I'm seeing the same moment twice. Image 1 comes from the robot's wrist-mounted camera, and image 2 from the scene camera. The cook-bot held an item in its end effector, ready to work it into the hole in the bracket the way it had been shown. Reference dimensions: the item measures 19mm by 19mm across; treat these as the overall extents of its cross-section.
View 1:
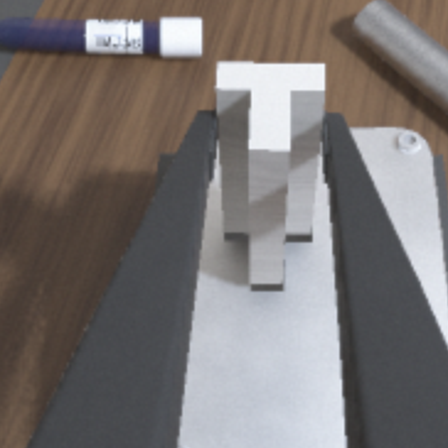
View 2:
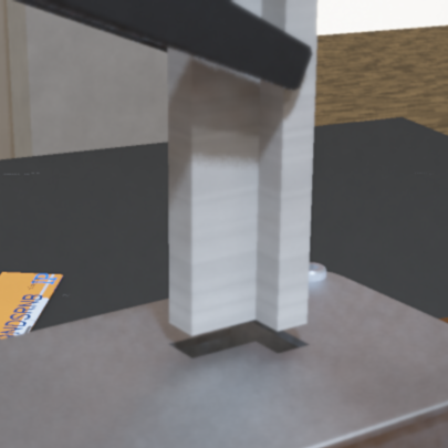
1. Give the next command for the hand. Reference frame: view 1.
It's lined up and straight, so guide it straight in.
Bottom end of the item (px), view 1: (266, 246)
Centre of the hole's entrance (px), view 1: (267, 253)
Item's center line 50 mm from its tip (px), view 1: (269, 128)
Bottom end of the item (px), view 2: (227, 317)
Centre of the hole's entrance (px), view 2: (228, 338)
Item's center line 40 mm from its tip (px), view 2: (230, 82)
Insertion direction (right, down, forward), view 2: [0.00, 0.93, 0.36]
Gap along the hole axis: 3.8 mm
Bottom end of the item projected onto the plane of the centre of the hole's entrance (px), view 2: (227, 337)
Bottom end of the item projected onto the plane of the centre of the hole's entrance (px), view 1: (266, 253)
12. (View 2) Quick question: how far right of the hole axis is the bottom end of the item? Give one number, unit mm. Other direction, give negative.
-0.2
